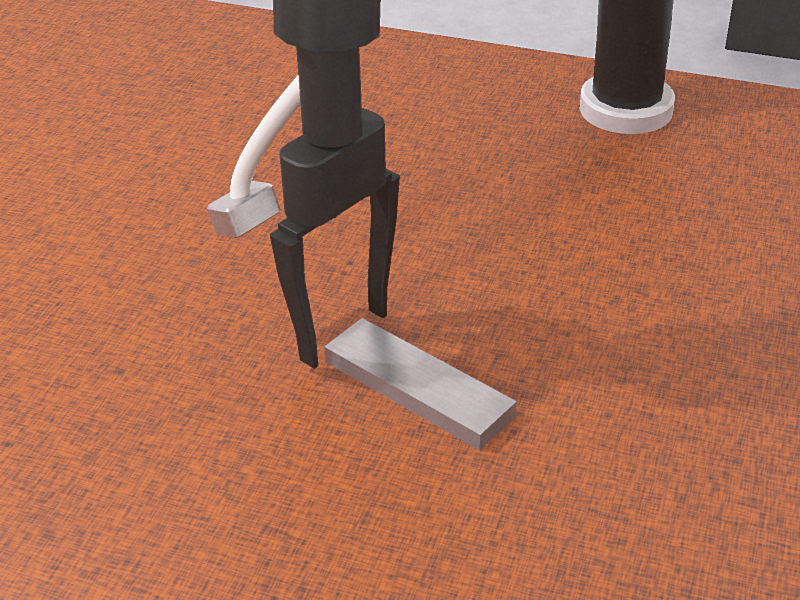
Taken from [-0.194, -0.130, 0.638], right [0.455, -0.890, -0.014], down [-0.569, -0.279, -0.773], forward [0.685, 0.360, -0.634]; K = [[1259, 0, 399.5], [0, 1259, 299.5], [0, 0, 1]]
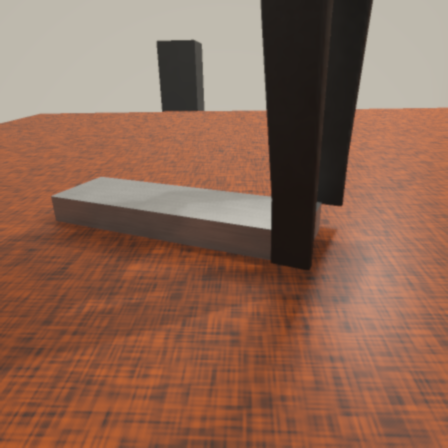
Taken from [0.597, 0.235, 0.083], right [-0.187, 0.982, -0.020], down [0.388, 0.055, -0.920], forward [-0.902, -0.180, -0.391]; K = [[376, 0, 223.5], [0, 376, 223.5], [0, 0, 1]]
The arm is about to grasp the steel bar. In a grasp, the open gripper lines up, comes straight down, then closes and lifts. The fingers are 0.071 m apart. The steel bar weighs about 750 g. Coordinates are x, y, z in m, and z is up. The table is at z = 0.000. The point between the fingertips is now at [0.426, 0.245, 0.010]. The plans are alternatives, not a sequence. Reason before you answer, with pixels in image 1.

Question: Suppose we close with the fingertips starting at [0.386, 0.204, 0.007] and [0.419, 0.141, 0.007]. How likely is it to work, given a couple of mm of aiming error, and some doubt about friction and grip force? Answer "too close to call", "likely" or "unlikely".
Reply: Open fingertips: [366, 389] and [463, 387]
Their height above the table: 0.007 m
Way in: a finger hits the steel bar at [465, 386].
Answer: unlikely

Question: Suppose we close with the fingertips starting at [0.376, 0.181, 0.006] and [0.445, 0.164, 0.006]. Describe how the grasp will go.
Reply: Open fingertips: [387, 408] and [450, 357]
Their height above the table: 0.006 m
Way in: clear.
The fingers overlap it by 0.009 m from their tips.
Width at the pads: 0.043 m
Once gripped, the pads press on it head-on.
Weight: about 750 g
Center of mass: [417, 381], 0.001 m horizontally from the middle of where it's gripped
The pads can hold that.
Answer: It's held firmly, and lifts cleanly.
